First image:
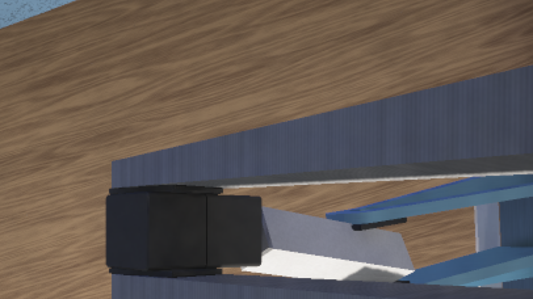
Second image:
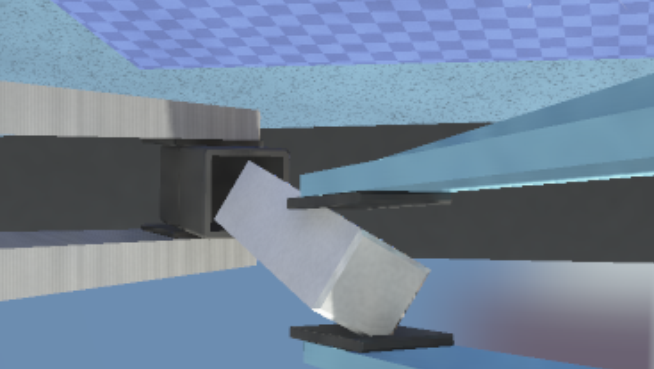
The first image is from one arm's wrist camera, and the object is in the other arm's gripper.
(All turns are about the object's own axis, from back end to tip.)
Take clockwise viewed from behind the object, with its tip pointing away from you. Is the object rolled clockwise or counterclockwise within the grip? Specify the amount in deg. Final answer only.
clockwise, 29 deg
